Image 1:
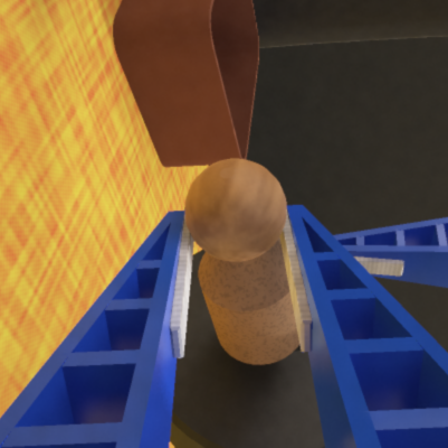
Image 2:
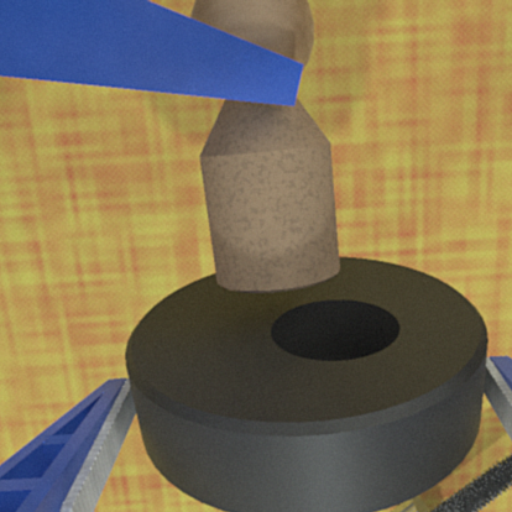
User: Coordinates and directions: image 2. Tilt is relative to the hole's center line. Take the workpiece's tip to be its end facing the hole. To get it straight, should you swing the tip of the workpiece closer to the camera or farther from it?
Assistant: farther
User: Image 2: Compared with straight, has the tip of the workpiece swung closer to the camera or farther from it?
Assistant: closer
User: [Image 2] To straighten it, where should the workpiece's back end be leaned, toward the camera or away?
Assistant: It should be leaned toward the camera.
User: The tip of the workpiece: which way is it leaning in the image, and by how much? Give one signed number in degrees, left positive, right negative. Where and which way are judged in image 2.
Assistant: -2°
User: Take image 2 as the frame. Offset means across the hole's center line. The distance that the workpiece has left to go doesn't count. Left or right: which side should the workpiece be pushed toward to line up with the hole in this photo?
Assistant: right
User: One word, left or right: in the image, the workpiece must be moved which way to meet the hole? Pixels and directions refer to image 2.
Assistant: right
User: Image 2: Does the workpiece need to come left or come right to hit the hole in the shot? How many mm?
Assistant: Right, 10 mm
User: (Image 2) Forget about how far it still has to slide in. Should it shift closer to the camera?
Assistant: Yes
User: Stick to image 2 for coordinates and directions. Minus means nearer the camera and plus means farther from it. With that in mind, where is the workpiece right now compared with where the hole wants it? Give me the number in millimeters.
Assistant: +6 mm
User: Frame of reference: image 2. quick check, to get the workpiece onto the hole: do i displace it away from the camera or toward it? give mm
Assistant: toward the camera, 6 mm
